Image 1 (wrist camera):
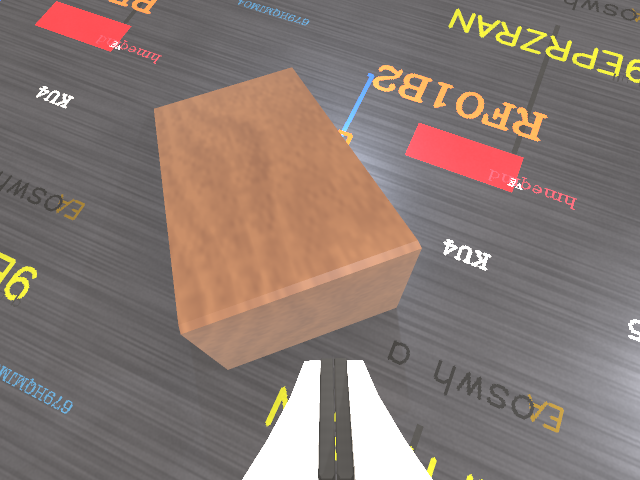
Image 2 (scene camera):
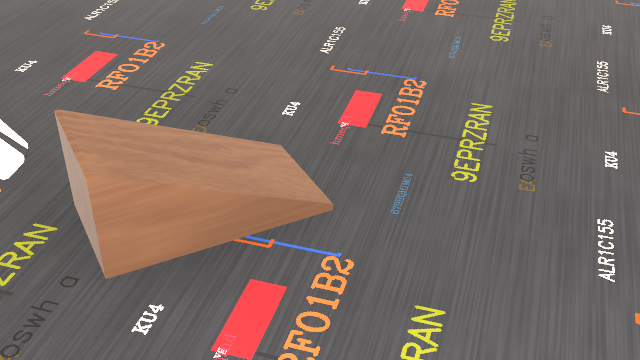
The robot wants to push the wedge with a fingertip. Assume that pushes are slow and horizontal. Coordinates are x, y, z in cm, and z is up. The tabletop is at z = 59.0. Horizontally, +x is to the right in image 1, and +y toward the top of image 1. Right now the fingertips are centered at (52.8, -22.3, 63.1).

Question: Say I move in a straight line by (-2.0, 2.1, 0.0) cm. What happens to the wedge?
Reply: It slides, and turns clockwise by about 10° (seen from above).

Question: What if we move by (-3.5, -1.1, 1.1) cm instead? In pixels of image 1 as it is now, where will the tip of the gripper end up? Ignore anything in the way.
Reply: (127, 440)

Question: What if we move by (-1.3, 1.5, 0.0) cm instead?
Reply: (269, 305)
